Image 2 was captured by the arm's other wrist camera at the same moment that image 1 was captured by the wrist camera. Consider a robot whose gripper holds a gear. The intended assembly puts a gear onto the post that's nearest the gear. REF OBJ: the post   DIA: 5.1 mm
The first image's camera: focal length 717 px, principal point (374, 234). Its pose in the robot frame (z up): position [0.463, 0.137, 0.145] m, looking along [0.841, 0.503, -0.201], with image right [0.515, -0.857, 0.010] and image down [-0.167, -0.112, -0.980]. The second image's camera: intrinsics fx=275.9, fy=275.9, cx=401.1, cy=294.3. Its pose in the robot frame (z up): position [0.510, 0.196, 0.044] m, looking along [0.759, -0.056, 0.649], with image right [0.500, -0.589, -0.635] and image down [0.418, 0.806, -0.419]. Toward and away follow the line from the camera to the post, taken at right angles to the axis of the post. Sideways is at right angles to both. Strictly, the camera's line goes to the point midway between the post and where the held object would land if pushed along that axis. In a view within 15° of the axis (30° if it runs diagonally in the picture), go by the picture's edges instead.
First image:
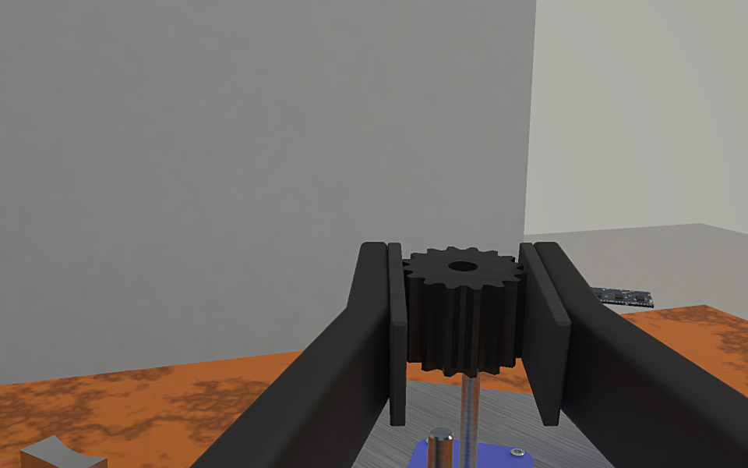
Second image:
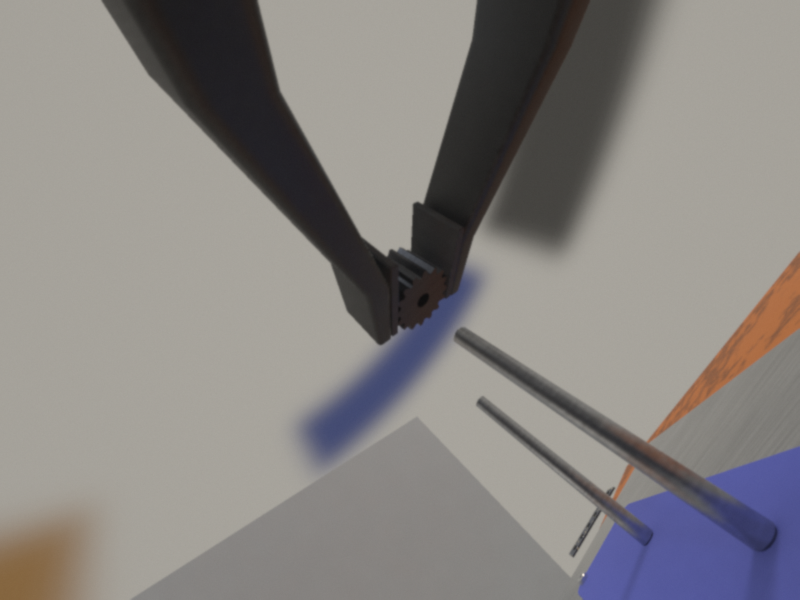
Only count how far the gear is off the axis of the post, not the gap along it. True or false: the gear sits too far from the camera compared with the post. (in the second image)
True
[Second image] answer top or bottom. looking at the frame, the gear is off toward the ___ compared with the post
top
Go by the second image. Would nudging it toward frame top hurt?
Yes
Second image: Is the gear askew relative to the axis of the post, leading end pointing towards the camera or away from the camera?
away
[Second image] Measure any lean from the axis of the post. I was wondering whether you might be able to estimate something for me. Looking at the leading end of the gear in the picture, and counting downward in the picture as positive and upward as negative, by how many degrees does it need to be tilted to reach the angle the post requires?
-3°
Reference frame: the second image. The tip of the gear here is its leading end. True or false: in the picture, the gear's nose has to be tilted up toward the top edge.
True
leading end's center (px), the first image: (459, 348)
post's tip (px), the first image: (441, 432)
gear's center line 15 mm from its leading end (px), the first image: (462, 274)
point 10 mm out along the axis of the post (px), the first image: (442, 384)
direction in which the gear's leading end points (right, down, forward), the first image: [0.00, 0.96, 0.29]
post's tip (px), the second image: (458, 333)
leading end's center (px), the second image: (423, 300)
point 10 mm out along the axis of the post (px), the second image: (433, 317)
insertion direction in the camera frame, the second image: [0.64, 0.42, -0.65]
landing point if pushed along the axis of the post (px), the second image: (465, 327)
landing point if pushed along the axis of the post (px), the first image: (456, 433)
